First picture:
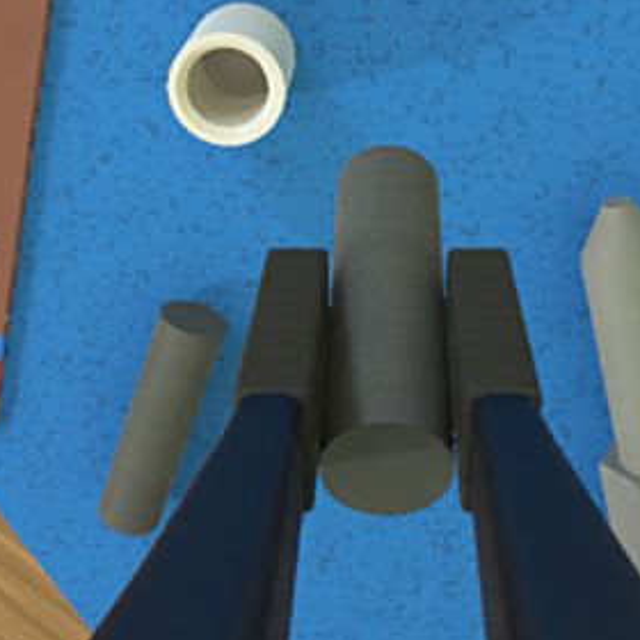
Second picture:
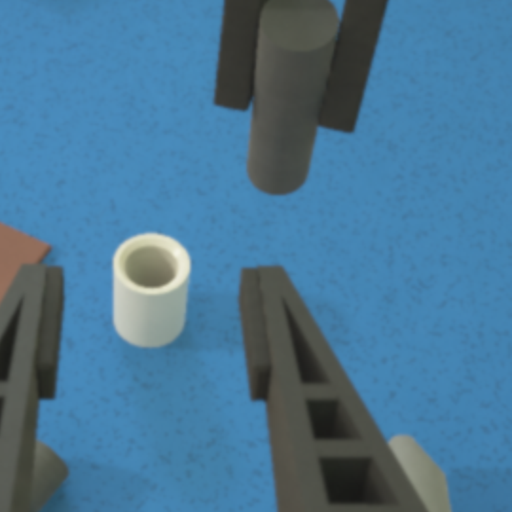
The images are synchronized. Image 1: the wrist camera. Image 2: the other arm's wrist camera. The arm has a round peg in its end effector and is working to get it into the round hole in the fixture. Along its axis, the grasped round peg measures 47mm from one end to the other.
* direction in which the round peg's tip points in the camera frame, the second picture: [0.05, 0.41, 0.91]
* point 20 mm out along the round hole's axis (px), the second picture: [154, 208]
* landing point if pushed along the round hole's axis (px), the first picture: [388, 95]
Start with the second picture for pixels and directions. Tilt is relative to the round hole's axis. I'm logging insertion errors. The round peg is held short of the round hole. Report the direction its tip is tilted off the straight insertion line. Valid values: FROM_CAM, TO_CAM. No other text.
FROM_CAM
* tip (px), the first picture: [388, 187]
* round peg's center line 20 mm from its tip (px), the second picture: [285, 113]
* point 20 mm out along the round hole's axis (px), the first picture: [208, 128]
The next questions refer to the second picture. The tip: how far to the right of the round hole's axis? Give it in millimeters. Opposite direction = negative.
25
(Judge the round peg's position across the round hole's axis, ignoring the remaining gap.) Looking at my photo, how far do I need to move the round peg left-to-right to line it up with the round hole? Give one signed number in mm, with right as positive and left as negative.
-25 mm
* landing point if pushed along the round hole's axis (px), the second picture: [254, 290]
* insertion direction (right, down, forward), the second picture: [-0.02, 0.61, 0.79]
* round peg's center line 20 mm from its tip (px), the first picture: [387, 287]
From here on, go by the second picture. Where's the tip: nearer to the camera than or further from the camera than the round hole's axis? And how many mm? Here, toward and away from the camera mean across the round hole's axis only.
5 mm nearer
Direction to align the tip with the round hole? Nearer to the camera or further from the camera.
further
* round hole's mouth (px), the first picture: [226, 90]
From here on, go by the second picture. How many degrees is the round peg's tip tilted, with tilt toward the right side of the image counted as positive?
2°
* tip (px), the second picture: [277, 168]
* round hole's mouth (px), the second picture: [151, 263]
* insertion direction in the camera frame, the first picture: [0.00, -0.36, 0.93]
